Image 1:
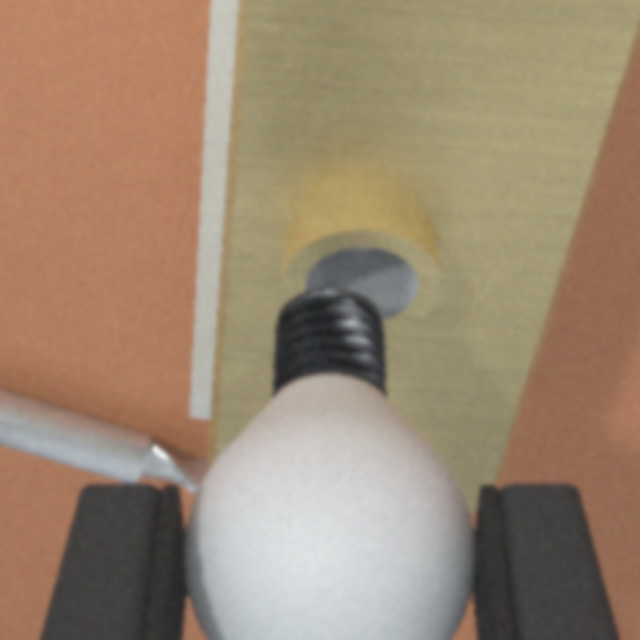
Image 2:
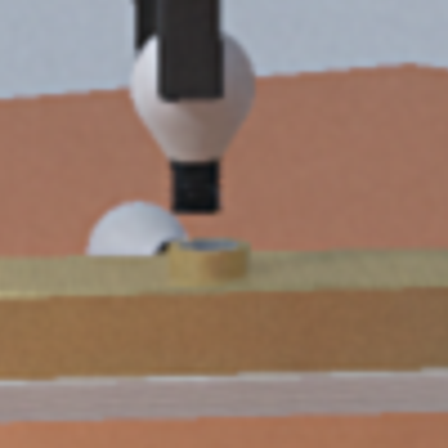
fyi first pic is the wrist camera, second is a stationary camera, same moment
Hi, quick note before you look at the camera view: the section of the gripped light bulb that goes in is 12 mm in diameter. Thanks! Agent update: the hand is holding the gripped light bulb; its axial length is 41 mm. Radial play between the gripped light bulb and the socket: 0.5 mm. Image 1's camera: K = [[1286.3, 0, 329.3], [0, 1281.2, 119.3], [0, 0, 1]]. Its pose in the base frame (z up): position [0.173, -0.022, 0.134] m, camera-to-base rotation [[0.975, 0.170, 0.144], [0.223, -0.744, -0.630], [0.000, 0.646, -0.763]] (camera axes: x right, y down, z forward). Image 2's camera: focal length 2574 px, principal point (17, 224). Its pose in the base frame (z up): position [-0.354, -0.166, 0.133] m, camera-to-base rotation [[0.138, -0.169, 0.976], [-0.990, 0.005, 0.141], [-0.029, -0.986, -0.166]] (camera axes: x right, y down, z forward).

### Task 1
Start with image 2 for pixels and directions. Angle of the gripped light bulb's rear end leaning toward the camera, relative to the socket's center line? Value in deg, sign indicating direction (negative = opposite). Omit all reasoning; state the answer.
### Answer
0

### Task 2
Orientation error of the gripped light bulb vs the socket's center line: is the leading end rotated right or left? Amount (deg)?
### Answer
0 degrees

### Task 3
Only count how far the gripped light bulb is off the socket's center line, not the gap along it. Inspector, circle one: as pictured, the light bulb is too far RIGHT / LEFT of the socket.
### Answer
Left

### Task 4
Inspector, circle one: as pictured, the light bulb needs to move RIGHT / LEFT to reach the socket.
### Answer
Right

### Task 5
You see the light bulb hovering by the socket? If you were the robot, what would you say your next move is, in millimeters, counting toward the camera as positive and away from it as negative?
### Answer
-4.1 mm

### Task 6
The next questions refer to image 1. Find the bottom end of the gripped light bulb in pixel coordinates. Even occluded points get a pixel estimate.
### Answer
(329, 321)

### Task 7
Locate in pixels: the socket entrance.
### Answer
(361, 286)

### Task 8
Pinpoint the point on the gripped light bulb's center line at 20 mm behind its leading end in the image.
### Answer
(329, 480)

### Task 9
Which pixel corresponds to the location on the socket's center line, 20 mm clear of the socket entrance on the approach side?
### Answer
(365, 431)

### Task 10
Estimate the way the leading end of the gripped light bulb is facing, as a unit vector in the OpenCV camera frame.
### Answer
[0.00, -0.65, 0.76]

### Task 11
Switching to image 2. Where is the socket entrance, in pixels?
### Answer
(208, 244)

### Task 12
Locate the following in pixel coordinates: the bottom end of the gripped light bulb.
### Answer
(196, 211)

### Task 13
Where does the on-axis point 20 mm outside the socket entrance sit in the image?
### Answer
(207, 154)

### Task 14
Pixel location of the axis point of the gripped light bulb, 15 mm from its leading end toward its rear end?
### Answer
(194, 143)

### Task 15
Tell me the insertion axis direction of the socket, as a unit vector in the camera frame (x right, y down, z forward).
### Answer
[0.03, 0.99, 0.17]

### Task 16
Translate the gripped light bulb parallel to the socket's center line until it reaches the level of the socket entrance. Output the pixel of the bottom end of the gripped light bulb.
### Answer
(196, 248)

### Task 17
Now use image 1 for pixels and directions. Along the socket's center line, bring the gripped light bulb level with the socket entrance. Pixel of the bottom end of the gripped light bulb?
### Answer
(329, 266)

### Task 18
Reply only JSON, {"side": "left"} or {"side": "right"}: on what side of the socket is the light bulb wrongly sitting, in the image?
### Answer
{"side": "left"}

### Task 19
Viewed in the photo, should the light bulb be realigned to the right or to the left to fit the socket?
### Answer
Right
